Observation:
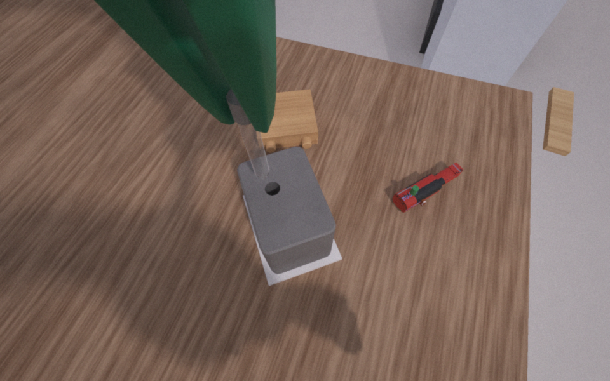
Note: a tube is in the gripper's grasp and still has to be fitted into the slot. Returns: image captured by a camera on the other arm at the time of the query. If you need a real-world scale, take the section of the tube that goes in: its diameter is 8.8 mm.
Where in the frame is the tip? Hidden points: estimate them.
[264, 177]
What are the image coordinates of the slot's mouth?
[272, 188]
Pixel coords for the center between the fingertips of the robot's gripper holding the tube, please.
[247, 119]
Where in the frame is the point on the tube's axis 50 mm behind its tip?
[247, 123]
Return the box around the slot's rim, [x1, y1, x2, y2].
[264, 181, 280, 195]
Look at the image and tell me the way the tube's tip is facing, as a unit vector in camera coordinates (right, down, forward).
[0.02, 0.45, 0.89]
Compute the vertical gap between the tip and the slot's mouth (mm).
11.2 mm
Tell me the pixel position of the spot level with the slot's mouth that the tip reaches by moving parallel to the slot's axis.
[266, 186]
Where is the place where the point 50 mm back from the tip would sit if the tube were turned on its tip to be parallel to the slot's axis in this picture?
[247, 122]
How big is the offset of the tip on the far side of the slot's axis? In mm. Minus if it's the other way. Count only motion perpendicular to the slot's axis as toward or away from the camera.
2.3
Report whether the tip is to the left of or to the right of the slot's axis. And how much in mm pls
left, 3.3 mm
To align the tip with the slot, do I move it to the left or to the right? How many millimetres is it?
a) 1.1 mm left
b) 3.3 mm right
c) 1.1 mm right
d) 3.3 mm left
b
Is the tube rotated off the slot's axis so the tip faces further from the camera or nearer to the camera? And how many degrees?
further, 1 degree
